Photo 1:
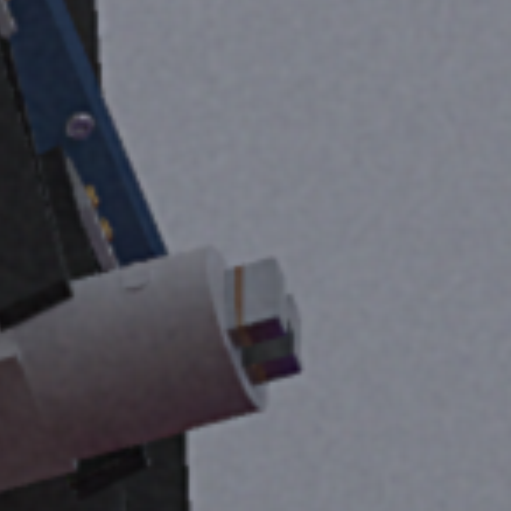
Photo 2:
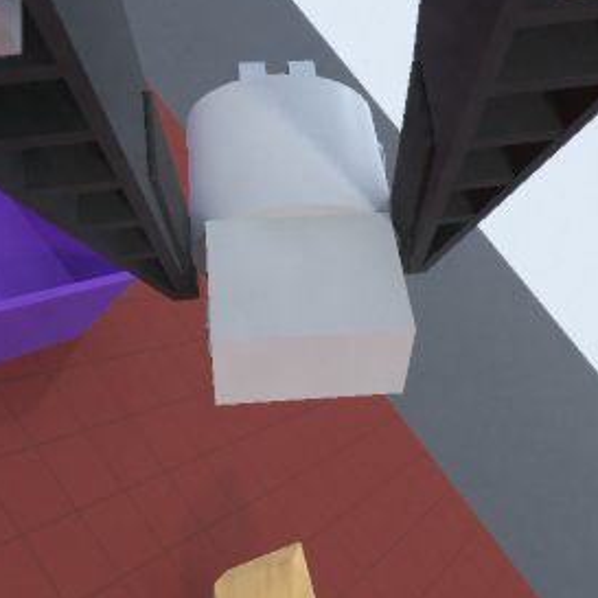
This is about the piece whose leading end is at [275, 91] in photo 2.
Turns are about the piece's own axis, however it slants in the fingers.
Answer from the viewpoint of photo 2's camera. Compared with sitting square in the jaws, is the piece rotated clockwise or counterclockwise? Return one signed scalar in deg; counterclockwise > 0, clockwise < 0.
-5
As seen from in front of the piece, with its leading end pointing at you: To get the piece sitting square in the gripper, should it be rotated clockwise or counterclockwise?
Clockwise
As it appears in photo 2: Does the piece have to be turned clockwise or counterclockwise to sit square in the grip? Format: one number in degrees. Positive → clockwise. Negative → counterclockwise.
-5
